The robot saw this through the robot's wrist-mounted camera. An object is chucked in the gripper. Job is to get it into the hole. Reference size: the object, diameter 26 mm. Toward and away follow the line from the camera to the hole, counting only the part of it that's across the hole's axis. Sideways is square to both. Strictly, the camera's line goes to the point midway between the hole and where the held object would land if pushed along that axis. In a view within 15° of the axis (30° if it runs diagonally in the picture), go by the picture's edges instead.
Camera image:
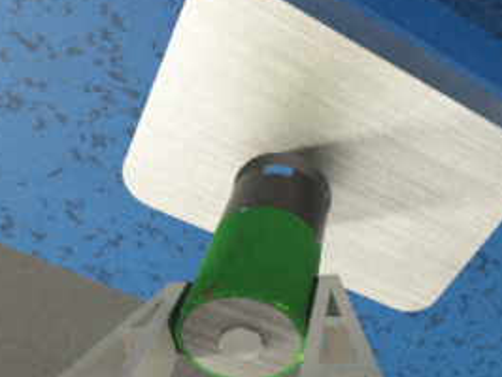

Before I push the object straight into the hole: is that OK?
Yes. It's lined up and straight, so slide it straight in.
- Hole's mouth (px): (282, 195)
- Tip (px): (279, 206)
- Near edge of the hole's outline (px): (294, 154)
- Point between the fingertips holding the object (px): (257, 293)
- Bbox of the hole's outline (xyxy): [233, 152, 331, 234]
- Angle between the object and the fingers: 5°
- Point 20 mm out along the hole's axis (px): (271, 236)
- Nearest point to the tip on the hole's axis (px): (279, 207)
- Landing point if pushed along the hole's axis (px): (283, 194)
